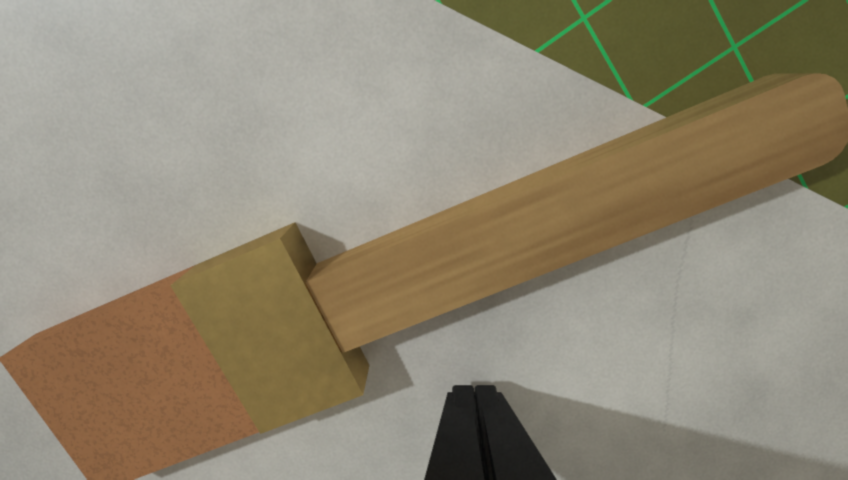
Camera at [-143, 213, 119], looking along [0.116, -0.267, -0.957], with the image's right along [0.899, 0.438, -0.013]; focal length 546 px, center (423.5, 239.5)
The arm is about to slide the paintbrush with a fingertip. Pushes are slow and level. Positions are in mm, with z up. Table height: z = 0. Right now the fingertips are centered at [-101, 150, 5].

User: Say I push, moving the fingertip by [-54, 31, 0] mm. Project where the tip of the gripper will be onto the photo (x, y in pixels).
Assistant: [316, 190]

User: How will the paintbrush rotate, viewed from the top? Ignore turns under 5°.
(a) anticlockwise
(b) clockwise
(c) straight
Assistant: a

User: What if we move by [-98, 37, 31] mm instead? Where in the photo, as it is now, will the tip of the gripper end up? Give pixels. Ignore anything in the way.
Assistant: [8, 65]

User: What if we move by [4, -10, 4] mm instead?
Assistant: [472, 451]

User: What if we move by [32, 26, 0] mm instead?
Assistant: [647, 366]

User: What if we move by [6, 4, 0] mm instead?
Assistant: [503, 398]

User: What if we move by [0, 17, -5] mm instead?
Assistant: [505, 334]
